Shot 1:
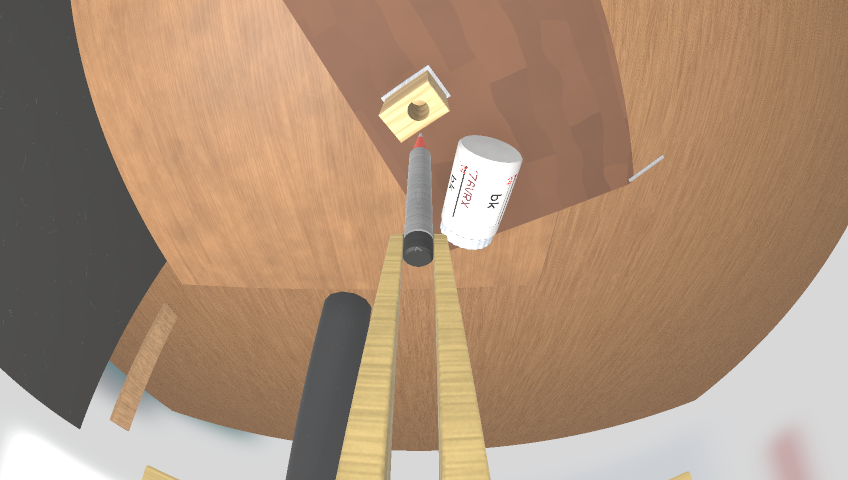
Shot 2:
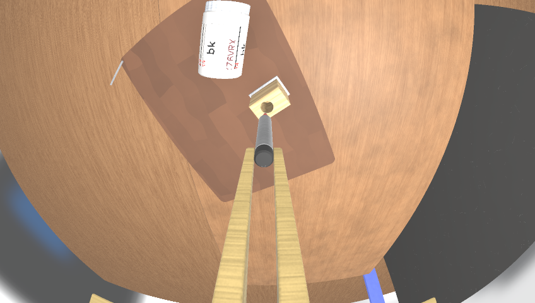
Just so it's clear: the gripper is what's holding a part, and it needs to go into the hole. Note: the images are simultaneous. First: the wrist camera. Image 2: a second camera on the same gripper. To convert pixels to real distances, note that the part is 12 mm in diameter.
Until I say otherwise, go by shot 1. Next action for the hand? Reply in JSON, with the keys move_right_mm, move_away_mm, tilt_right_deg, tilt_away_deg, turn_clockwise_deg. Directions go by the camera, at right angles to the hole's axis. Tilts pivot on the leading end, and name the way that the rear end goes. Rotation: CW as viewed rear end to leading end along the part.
{"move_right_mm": -2.0, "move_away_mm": -5.3, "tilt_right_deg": 0, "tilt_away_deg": -6, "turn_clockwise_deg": 0}

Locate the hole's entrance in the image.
(418, 110)

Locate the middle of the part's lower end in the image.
(420, 133)

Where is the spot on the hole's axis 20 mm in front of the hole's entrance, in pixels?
(418, 119)

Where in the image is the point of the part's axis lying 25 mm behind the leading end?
(420, 153)

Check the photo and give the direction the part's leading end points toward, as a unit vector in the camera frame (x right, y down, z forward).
[0.00, -0.72, 0.69]

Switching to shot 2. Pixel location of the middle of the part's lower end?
(265, 112)

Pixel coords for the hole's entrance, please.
(267, 107)

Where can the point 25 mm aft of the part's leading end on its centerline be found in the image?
(265, 120)

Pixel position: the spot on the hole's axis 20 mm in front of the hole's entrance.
(267, 113)

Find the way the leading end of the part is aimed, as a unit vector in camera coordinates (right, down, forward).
[0.00, -0.45, 0.89]

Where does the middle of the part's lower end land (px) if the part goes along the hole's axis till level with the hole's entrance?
(265, 103)

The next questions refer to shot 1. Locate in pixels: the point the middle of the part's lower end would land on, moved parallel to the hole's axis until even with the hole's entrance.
(420, 117)
